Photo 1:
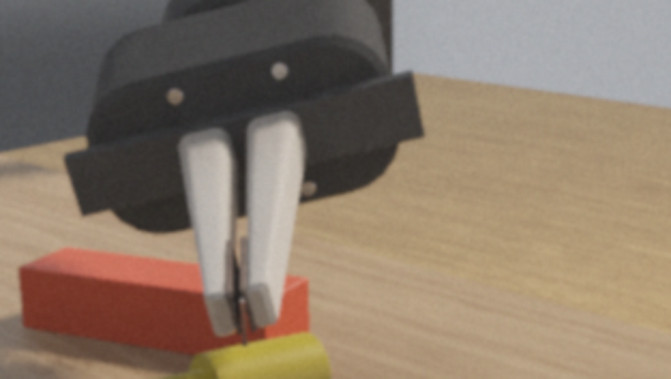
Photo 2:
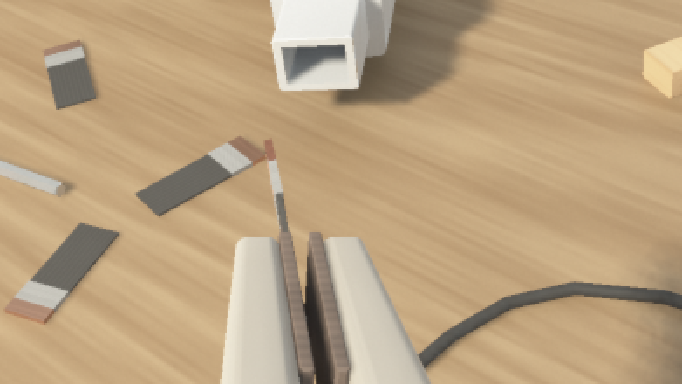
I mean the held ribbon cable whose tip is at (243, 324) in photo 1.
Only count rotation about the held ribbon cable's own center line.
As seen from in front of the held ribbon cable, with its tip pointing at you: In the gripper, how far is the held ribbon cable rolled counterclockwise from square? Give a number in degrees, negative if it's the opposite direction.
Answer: -9.3
